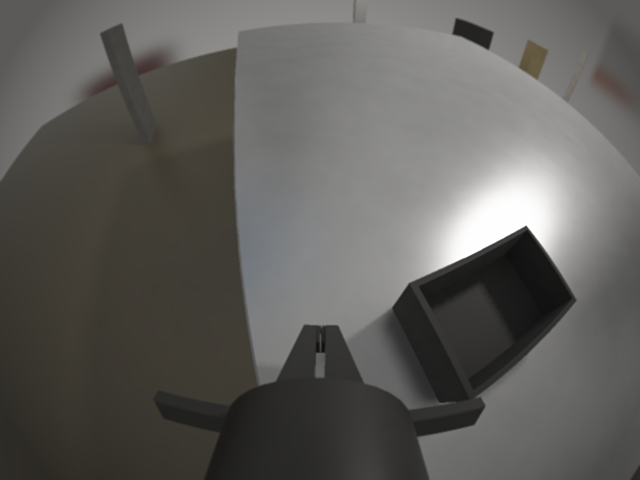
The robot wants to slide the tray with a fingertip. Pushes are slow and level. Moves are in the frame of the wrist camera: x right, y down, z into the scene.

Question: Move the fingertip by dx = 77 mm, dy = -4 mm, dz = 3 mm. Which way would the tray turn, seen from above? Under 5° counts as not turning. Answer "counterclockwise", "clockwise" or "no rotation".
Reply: no rotation
